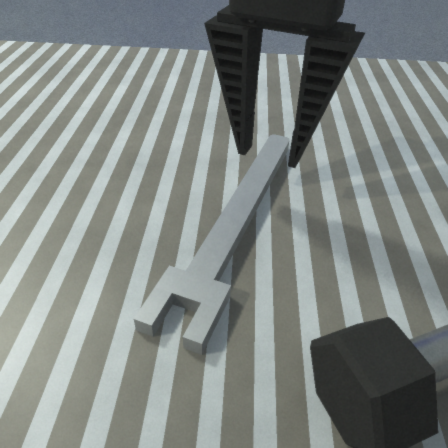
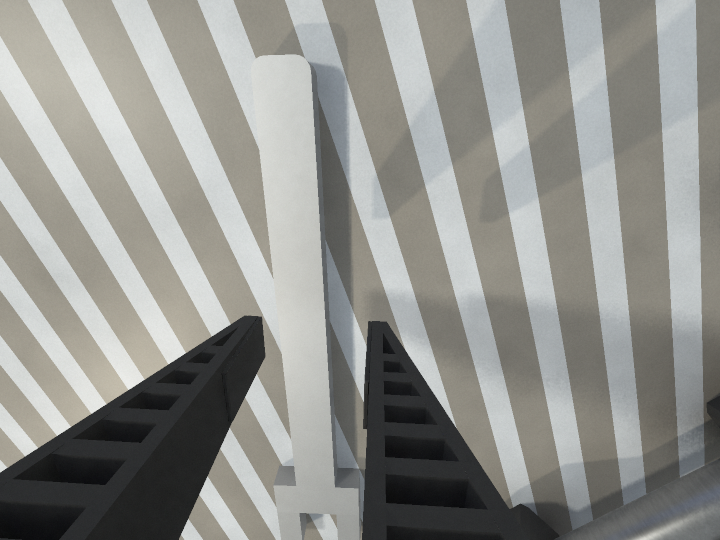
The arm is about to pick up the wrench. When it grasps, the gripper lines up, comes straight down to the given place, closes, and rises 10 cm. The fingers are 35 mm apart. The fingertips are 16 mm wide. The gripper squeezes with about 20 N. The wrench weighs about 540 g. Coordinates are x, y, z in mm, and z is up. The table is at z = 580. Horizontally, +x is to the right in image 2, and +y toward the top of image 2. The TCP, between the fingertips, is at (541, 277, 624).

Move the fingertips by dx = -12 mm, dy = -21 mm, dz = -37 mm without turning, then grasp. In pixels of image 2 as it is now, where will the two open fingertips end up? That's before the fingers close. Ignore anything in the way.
(267, 332) and (343, 335)

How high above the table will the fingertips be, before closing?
6 mm

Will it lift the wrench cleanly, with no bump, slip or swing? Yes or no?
Yes
